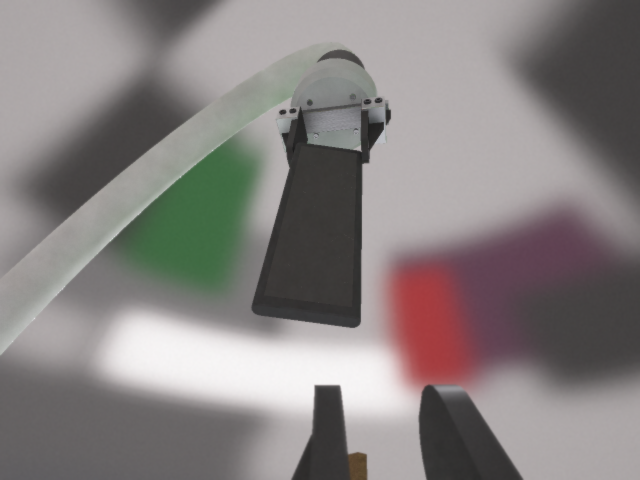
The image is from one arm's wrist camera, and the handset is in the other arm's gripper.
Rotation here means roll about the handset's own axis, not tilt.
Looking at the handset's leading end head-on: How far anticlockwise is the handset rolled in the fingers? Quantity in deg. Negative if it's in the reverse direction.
-15
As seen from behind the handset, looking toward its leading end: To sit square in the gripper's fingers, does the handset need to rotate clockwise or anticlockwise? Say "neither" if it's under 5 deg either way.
clockwise
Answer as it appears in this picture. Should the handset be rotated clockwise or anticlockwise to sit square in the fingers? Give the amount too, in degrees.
anticlockwise, 15 deg
